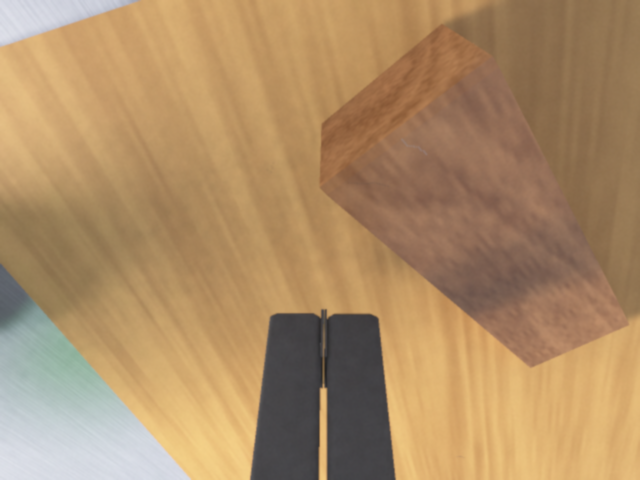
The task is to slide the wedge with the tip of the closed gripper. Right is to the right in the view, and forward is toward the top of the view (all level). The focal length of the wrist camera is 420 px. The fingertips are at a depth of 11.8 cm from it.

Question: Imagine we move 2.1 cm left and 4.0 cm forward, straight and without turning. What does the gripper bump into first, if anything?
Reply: Nothing

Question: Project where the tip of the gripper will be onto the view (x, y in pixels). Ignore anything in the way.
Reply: (231, 202)

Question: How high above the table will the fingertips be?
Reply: 1.7 cm
